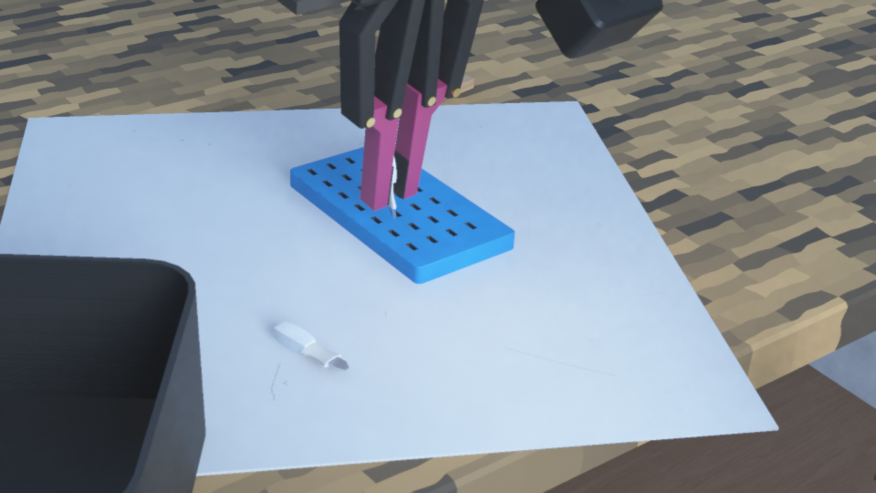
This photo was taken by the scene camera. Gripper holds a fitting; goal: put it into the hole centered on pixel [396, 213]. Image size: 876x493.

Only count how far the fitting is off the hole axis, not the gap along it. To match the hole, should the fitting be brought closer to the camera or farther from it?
Farther
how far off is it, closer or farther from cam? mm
closer, 15.0 mm
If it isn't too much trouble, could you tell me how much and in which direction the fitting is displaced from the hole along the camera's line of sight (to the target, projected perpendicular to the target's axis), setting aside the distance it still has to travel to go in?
15.0 mm toward the camera
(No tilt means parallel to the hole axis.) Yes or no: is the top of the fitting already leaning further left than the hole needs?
yes
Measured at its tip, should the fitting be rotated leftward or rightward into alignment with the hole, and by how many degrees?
Leftward, 7°
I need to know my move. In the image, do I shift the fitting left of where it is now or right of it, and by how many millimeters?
Right of it, 1.4 mm
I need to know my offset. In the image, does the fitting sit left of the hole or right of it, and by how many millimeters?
Left of it, 1.4 mm
